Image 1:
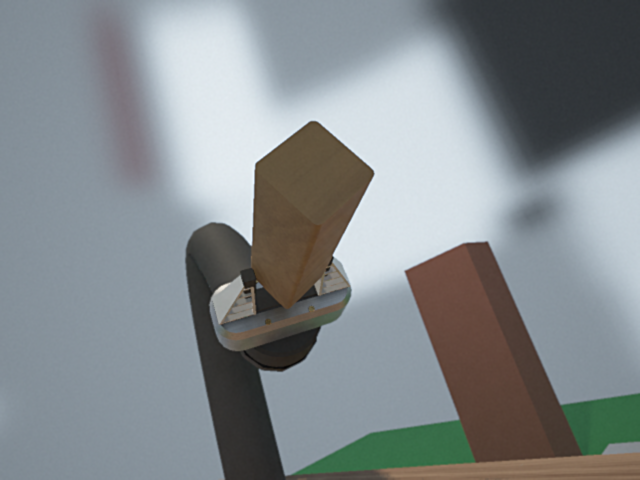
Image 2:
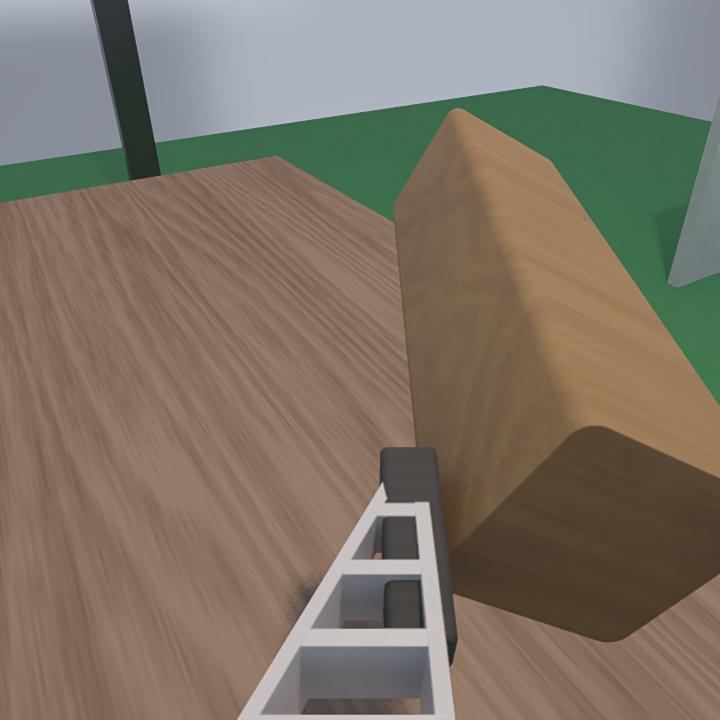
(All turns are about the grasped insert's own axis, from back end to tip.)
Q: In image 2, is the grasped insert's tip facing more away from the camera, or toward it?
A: Away
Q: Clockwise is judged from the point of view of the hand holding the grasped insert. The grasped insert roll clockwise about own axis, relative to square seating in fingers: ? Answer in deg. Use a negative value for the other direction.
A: 28
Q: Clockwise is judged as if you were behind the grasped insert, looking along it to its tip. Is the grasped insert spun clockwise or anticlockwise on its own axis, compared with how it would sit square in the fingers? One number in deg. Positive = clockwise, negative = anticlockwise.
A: 28
